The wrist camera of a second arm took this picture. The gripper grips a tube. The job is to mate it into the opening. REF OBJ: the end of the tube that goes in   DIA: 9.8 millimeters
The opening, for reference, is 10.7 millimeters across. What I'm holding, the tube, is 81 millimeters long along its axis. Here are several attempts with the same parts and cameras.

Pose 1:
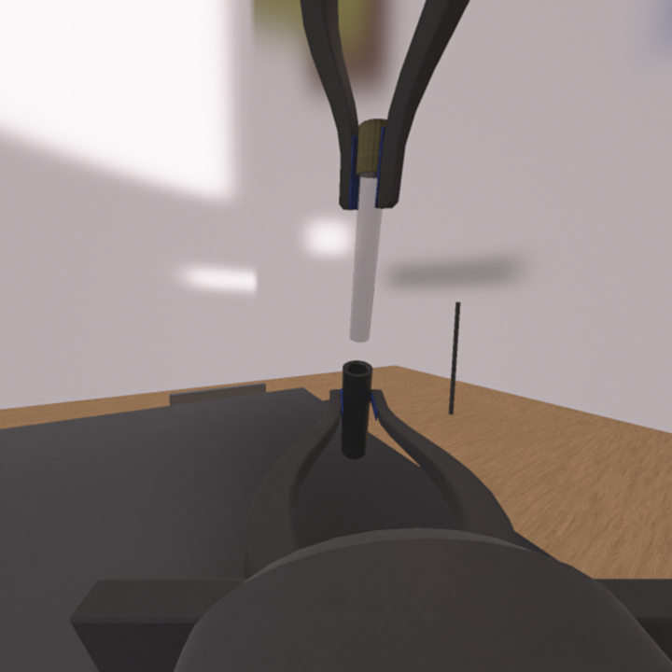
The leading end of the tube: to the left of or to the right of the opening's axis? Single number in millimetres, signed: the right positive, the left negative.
0.1

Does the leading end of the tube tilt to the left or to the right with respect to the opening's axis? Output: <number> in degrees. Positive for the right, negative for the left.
-2

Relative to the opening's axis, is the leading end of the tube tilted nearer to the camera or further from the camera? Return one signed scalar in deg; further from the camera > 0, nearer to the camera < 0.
-1

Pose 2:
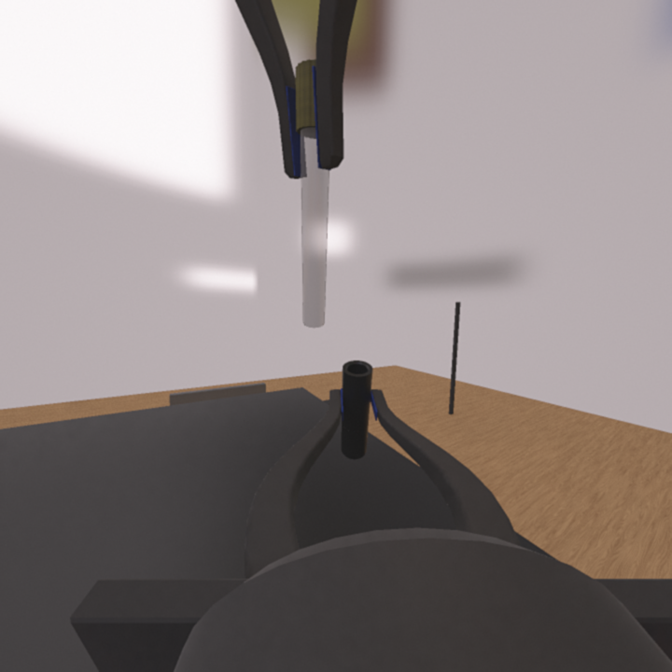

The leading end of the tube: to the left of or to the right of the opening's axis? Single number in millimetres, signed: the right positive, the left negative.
-21.3

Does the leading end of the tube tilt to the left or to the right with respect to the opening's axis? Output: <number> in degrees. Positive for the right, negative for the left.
-3

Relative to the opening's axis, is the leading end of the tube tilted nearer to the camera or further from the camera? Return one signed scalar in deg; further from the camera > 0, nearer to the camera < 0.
1

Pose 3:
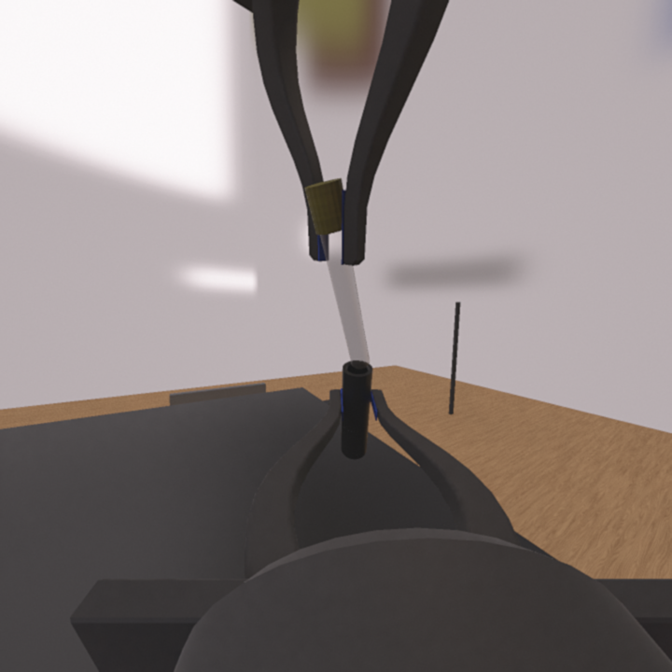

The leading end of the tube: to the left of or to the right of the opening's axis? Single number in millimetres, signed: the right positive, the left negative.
1.6

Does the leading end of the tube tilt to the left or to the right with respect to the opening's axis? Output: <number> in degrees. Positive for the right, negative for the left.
11

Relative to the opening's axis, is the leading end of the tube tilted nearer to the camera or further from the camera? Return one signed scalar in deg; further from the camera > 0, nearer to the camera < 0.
14

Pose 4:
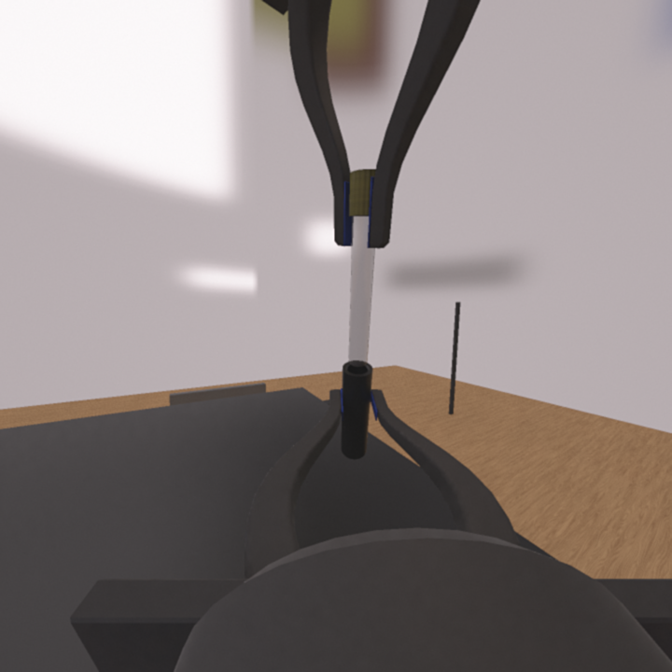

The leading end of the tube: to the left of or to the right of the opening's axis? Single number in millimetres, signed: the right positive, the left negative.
0.0

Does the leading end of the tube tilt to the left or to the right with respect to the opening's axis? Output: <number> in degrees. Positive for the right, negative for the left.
0

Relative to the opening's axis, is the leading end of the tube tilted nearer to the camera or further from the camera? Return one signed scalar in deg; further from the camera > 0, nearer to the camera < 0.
0

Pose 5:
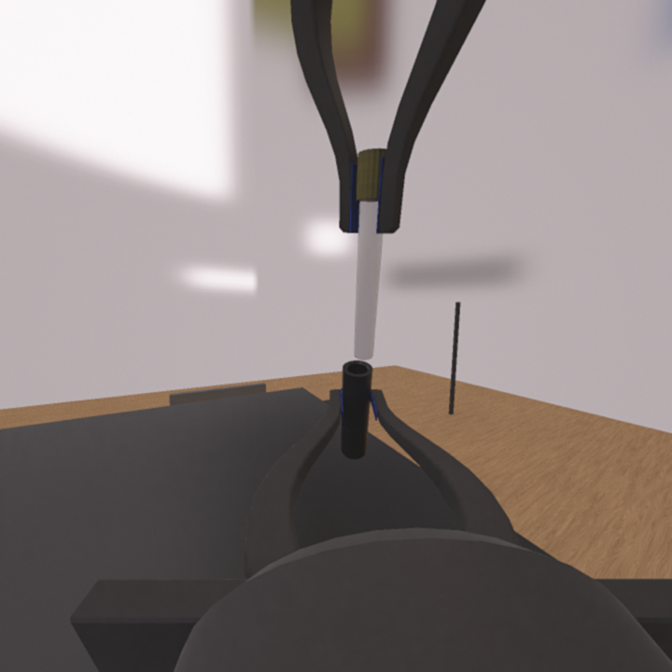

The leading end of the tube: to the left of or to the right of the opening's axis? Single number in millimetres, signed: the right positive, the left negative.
2.6

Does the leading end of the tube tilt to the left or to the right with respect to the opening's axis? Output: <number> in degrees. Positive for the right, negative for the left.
0

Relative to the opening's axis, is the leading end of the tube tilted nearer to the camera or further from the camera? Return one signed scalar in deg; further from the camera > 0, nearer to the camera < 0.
0

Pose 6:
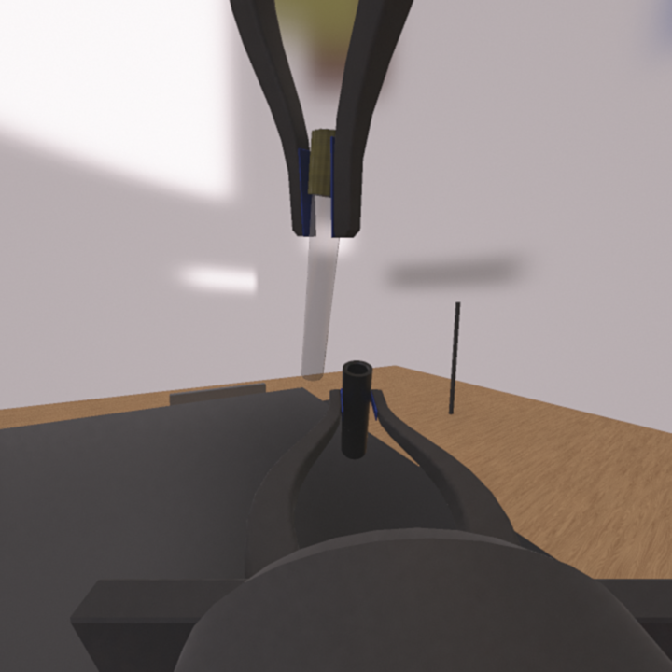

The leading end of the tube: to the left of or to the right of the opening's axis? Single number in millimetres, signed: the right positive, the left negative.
-21.6

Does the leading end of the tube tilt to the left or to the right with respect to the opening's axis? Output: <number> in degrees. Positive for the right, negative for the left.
-7

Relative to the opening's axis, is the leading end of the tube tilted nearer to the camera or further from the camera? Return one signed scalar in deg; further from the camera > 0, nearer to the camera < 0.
3

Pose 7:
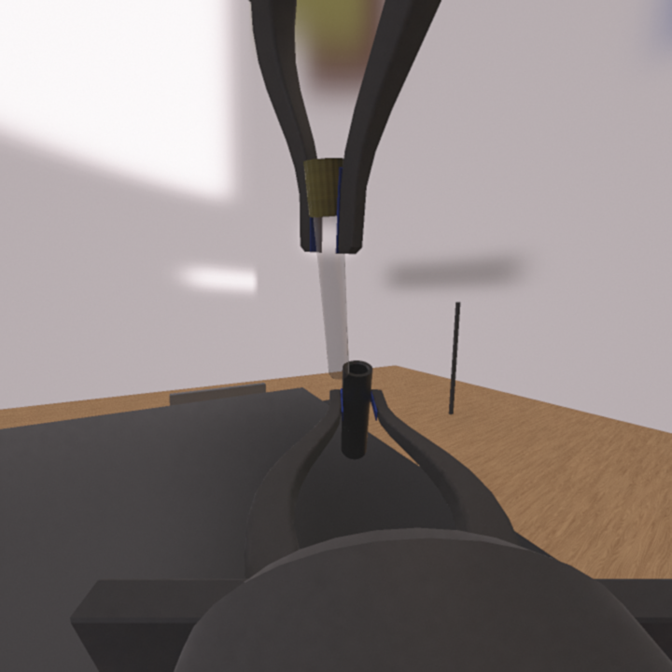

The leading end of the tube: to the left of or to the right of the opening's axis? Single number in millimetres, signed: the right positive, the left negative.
-9.2

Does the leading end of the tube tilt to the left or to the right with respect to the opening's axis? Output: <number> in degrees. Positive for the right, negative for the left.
3

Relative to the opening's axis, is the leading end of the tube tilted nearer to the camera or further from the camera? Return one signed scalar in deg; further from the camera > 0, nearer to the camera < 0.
7

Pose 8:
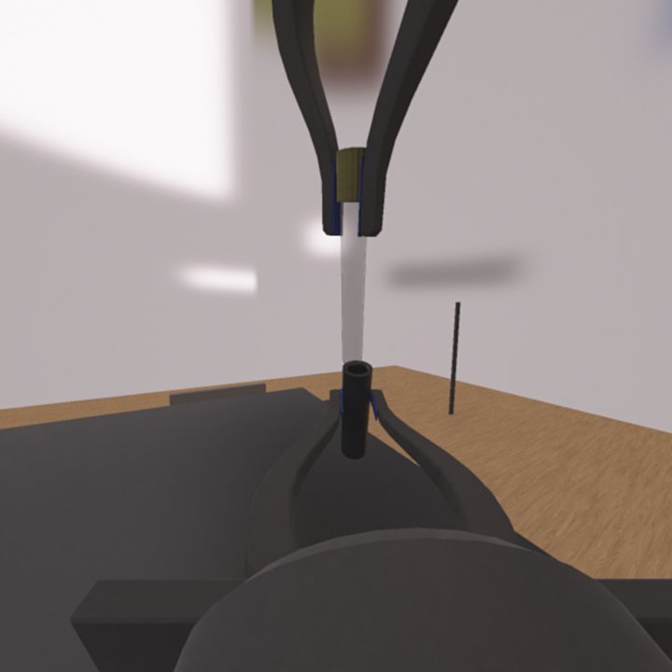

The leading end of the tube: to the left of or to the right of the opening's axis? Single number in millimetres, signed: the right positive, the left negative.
-2.9

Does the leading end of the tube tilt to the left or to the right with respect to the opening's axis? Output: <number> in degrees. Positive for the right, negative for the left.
1

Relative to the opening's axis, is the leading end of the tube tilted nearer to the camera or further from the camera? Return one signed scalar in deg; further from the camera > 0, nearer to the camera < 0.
2
